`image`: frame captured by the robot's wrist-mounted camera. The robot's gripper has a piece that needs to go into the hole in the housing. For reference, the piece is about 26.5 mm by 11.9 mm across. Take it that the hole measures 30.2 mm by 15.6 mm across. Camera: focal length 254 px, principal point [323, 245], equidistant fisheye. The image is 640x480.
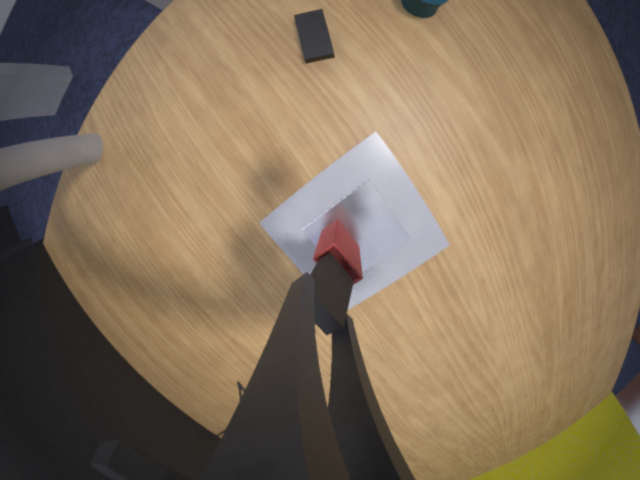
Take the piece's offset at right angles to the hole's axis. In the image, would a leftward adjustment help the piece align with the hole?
No

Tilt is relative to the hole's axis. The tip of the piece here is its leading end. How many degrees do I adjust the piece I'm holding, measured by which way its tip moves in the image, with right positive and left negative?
-7°

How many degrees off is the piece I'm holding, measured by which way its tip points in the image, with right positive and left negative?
7°

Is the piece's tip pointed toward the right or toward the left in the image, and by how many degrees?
Toward the right, 7°
